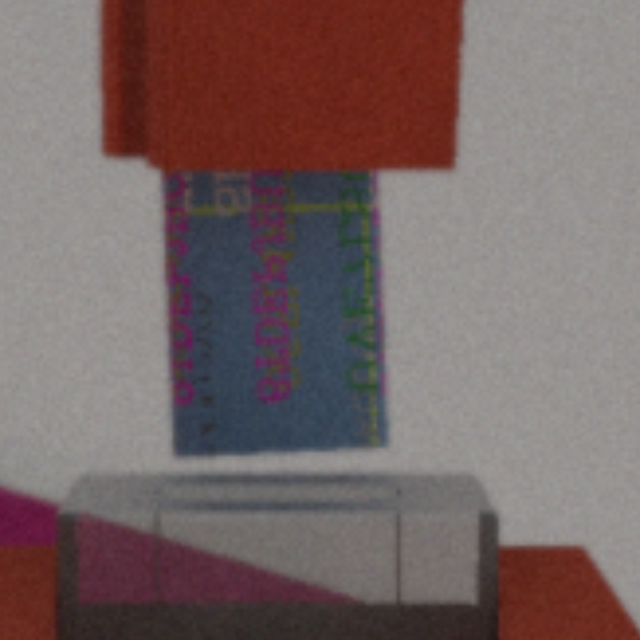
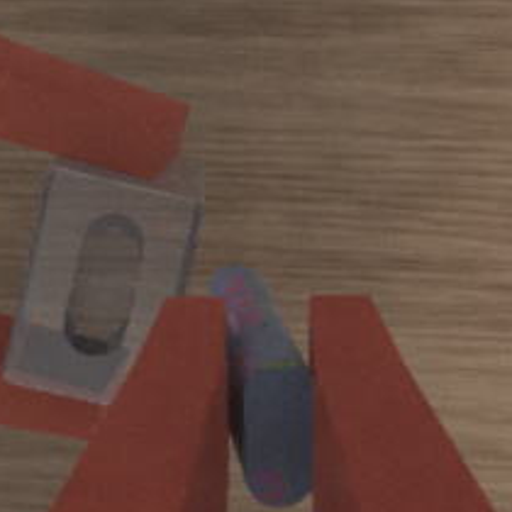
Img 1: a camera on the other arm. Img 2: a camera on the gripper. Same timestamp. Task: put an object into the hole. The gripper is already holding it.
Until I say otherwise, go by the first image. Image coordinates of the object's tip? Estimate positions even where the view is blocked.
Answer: (281, 451)

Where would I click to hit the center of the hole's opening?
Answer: (277, 492)

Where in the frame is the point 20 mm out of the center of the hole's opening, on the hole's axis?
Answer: (277, 179)

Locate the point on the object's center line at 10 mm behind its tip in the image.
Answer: (275, 308)

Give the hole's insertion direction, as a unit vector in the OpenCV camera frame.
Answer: [0.00, 0.99, 0.14]

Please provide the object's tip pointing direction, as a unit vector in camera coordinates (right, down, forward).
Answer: [0.04, 1.00, 0.05]

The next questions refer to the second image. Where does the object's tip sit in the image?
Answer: (237, 328)

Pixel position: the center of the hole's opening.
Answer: (102, 293)

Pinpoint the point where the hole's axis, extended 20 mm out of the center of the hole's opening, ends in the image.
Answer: (91, 347)

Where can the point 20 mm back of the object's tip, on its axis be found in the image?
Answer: (259, 381)

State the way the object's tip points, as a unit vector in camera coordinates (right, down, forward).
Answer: [-0.12, -0.24, 0.96]

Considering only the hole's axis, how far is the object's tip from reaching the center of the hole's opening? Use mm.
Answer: 0.6 mm

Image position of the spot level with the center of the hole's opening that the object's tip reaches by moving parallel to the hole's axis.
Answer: (237, 327)

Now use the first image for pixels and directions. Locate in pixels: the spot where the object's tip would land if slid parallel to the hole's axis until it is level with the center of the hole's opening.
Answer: (281, 459)

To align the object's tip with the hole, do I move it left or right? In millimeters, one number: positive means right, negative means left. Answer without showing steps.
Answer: -0.2

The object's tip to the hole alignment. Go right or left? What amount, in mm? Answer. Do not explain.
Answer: 0.2 mm left

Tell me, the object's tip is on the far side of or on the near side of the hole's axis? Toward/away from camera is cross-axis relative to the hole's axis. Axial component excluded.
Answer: far side

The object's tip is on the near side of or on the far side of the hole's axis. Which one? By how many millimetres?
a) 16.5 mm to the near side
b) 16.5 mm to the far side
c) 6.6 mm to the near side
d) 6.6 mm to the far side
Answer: b

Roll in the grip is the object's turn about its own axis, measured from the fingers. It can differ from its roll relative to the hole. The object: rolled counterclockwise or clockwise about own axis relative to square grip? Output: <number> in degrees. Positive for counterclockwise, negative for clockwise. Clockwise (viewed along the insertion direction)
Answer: 0.1

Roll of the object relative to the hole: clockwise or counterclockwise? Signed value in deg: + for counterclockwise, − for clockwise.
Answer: 14.9

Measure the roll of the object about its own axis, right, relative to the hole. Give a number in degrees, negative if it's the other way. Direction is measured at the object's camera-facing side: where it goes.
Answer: 14.9

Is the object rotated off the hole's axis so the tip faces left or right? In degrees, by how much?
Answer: 2.3° right

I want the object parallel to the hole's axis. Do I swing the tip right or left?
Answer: left

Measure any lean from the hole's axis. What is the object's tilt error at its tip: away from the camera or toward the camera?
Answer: The tip is off by 5.1° toward the camera.

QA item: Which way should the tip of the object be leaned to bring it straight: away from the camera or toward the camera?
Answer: The tip should be leaned 5.1° away from the camera.

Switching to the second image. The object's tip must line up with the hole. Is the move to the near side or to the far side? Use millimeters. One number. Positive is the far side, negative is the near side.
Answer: -3.0
